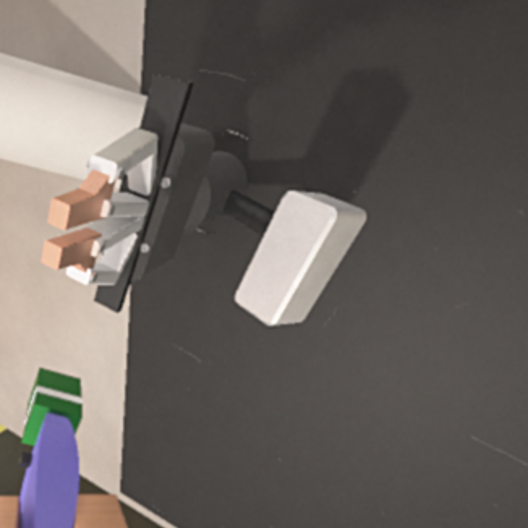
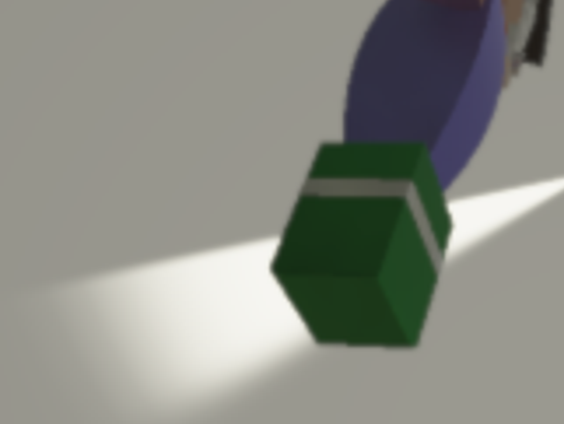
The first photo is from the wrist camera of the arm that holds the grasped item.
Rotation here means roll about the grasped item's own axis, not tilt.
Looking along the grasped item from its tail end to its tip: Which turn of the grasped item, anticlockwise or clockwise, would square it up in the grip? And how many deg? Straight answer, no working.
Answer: 18° anticlockwise
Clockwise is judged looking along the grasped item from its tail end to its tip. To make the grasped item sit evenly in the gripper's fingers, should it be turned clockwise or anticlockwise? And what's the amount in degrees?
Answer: 18° anticlockwise
